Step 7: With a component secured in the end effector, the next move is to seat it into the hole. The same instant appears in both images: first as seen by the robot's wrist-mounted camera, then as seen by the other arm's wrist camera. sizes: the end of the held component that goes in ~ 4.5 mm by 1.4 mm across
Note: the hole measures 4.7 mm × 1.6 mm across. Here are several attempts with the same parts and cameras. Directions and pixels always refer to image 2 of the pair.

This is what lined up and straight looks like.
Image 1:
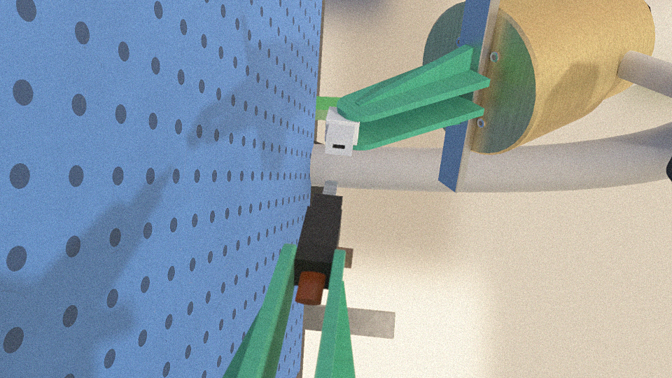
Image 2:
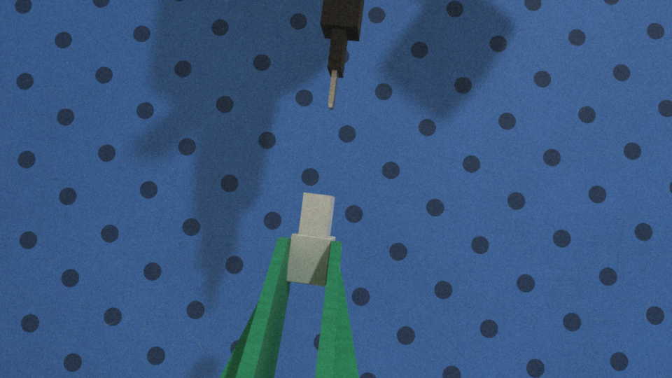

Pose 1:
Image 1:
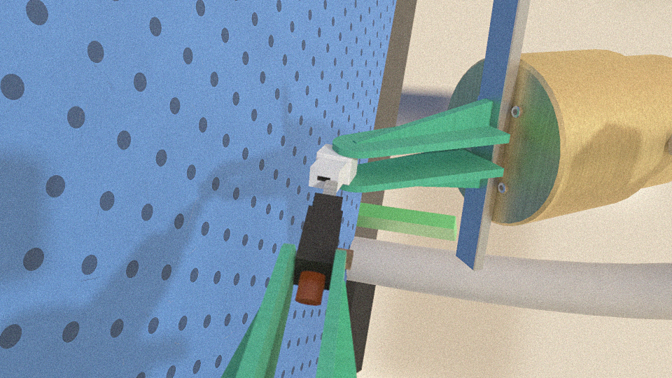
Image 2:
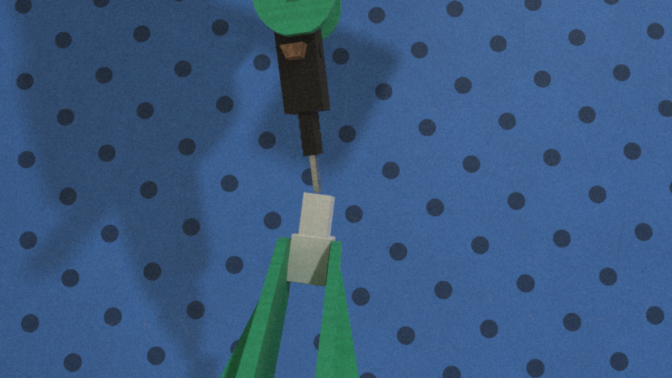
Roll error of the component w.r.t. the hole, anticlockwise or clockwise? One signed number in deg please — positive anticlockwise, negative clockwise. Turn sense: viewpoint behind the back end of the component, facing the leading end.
-3.8

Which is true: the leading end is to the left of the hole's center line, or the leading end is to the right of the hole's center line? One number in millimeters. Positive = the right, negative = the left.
-0.6

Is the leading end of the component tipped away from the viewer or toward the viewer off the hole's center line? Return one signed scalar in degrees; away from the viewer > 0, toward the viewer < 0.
8.8
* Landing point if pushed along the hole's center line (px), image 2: [317, 194]
